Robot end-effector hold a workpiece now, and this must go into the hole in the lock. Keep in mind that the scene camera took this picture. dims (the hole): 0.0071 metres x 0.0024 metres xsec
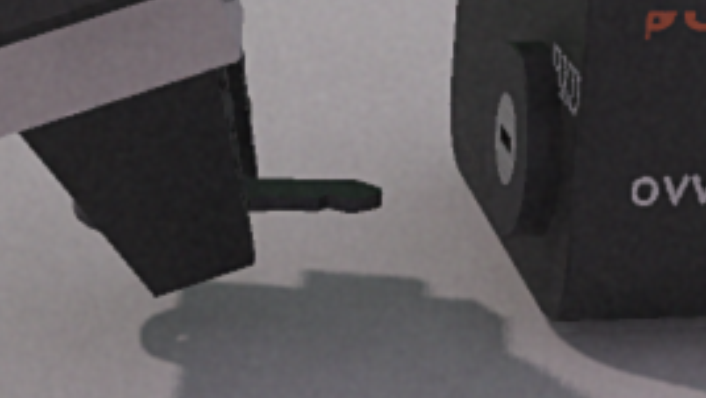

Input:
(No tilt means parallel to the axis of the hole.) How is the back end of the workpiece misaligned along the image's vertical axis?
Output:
Tilted up
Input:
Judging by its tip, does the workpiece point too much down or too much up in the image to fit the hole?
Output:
down
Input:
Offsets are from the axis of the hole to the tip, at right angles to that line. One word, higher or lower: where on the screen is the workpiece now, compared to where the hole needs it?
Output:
lower
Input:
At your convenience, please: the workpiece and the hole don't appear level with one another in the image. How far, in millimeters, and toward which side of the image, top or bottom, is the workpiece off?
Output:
Toward the bottom, 8 mm
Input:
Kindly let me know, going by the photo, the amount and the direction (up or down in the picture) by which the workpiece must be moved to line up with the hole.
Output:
Up, 8 mm
